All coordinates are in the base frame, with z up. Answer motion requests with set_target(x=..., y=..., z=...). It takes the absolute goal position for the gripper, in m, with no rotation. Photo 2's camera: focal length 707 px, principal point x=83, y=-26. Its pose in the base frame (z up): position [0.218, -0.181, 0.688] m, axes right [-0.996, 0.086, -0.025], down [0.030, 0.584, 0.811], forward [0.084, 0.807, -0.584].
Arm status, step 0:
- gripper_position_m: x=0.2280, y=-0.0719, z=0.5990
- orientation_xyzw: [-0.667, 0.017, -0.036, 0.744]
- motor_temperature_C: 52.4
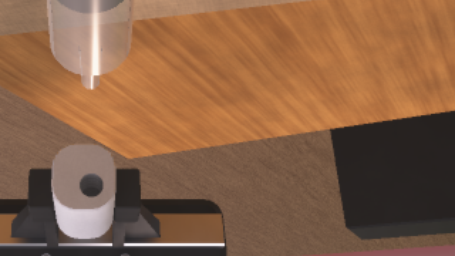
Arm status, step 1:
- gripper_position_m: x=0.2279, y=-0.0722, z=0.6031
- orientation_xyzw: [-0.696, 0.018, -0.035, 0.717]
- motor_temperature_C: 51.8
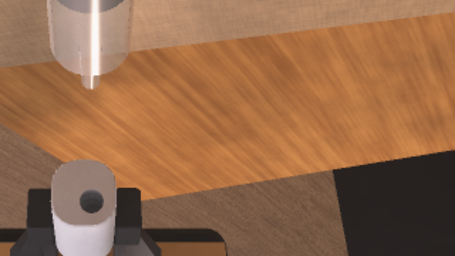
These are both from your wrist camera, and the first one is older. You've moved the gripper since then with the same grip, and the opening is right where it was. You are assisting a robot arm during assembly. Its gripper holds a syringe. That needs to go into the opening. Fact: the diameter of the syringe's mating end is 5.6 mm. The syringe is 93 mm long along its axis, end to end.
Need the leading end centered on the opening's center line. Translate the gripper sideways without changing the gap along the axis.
set_target(x=0.2276, y=-0.0724, z=0.6084)
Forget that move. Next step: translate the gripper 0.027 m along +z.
set_target(x=0.2279, y=-0.0722, z=0.6301)
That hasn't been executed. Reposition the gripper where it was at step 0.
set_target(x=0.2280, y=-0.0719, z=0.5990)
